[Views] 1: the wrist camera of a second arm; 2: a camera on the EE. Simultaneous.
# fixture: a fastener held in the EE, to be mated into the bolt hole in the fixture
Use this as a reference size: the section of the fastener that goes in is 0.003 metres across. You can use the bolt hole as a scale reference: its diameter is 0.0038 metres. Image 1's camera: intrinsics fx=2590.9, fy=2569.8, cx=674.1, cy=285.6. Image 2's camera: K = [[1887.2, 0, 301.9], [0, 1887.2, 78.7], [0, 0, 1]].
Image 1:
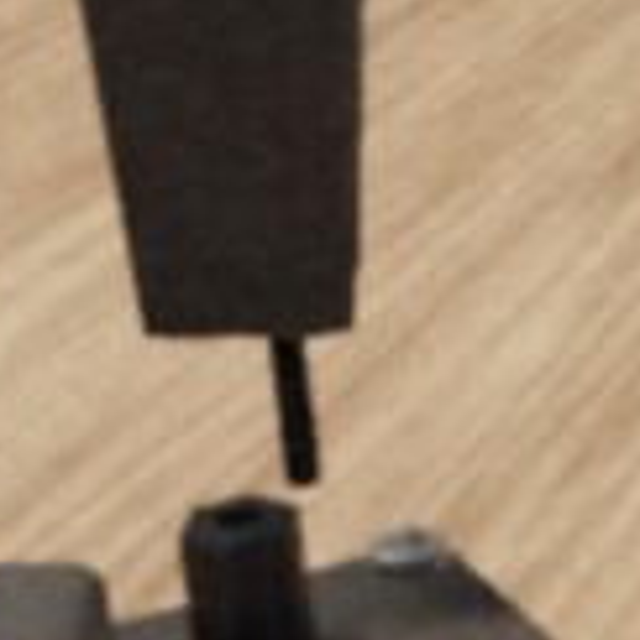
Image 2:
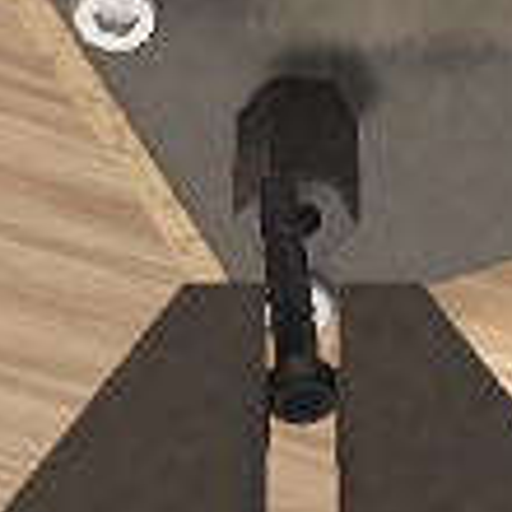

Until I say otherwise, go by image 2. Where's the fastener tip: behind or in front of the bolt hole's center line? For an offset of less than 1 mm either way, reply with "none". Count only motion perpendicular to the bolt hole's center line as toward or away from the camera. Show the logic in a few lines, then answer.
Image 2: tip at [276, 187], bolt hole at [296, 220]
Image 1: tip at [304, 480], bolt hole at [238, 516]
Let g be the gap along the axis, d the offset away from image 2's camera, and s the offset to the right in image 2
s ≈ -1.5 mm
In image 2 it looks -2.4 mm out along the axis: 0.68 g + 0.73 d + 0.01 s = -2.4
In image 1 it looks 5.1 mm across the axis (right is positive): -0.99 d - 0.14 s = 5.1
Solving: g = 1.8 mm, d = -4.9 mm
Answer: In front
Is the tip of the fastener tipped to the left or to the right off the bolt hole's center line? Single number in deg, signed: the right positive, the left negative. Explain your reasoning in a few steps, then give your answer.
Tip at [276, 187]
20 mm back along its center line: [302, 398]
If it were straight, that would be at [272, 400]
The difference has a component of 29.7 px to the right
At about 15.84 px/mm, that's 29.7 / 15.84 = 1.9 mm
Its tail end leans asin(1.9 / 20) = 5° that way, so its tip points to the left
Answer: -5
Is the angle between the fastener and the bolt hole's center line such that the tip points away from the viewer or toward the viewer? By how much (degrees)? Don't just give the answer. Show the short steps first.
If it were straight, the fastener would be seen about 42° from end-on
It's seen about 42° from end-on
Its tail end leans 42 - 42 = 0°
Answer: 0 degrees
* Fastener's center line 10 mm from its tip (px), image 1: [289, 362]
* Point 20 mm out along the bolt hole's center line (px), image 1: [205, 265]
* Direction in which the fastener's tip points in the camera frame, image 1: [0.05, 0.90, 0.43]
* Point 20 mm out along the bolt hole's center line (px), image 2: [295, 429]
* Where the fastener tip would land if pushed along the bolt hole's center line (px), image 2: [277, 169]
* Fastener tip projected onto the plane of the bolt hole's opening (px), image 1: [306, 503]
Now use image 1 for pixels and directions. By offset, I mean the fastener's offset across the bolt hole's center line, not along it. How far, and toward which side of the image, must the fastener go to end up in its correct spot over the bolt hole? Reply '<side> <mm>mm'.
left 5.1mm
